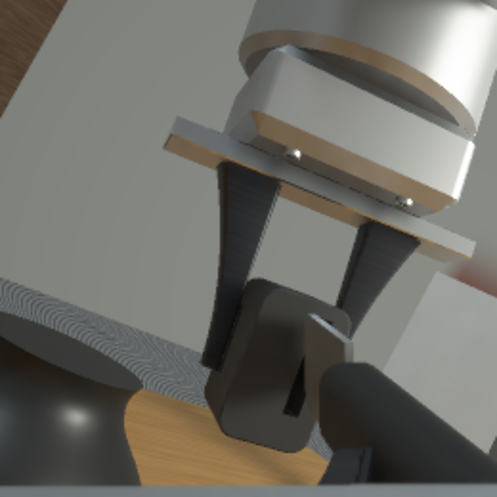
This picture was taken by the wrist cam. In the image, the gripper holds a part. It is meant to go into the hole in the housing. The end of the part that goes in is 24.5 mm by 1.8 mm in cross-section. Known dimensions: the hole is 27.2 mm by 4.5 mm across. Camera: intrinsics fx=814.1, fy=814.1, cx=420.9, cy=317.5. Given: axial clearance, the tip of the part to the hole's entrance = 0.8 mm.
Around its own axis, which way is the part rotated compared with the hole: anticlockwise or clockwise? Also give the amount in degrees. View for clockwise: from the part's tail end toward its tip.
21 degrees anticlockwise
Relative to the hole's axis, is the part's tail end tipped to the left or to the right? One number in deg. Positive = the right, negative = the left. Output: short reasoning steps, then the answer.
Tip at (306, 356)
50 mm back along its center line: (346, 399)
If it were straight, that would be at (361, 398)
The difference has a component of 15.1 px to the left
At about 4.7 px/mm, that's 15.1 / 4.7 = 3.2 mm
Its tail end leans asin(3.2 / 50) = 4° that way, so its tip points to the right
Answer: -4
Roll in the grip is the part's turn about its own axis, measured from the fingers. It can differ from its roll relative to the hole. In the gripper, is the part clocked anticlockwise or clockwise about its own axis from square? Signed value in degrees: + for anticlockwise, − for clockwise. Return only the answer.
-2
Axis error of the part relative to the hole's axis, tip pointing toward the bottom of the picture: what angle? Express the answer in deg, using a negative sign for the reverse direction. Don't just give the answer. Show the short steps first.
Tip at (306, 356)
50 mm back along its center line: (346, 399)
If it were straight, that would be at (361, 398)
The difference has a component of 0.2 px toward the top of the picture
At about 4.74 px/mm, that's 0.2 / 4.74 = 0.0 mm
Its tail end leans asin(0.0 / 50) = 0° that way
Answer: 0
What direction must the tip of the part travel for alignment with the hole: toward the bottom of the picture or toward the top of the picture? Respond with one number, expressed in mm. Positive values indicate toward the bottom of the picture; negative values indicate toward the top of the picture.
3.2
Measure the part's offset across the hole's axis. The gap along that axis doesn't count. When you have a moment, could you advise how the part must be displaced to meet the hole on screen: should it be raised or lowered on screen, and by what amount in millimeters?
Lowered, 3.2 mm
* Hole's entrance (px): (308, 367)
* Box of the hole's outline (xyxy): [282, 316, 333, 418]
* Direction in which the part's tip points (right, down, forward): [-0.29, -0.13, 0.95]
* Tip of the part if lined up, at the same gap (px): (308, 368)
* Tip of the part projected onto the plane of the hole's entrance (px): (306, 356)
